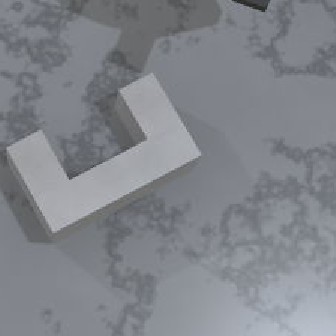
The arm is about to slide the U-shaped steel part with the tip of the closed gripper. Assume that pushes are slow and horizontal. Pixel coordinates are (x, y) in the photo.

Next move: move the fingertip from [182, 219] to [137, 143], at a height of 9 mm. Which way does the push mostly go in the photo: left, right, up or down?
up

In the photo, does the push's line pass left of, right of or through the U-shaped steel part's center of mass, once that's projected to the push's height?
Right of it

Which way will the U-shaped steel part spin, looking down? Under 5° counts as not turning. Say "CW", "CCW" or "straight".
CCW
